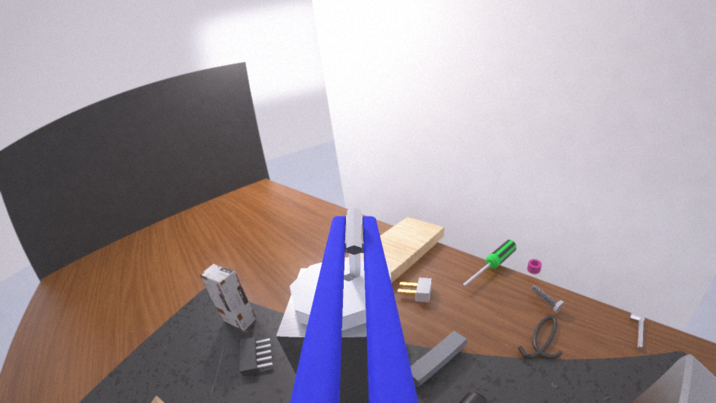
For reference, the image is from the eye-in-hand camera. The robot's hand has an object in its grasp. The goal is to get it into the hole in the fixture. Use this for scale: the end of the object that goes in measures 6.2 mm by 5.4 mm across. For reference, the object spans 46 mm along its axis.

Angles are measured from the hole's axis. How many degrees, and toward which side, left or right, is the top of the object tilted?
4 degrees, right

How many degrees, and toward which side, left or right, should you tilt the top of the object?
4 degrees, left

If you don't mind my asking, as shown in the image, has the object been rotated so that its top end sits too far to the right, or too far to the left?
Its top end sits 4° too far to the right.

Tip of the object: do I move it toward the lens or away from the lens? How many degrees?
Toward the lens, 23°

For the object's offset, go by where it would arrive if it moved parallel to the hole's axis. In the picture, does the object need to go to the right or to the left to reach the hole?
It needs to go to the left.
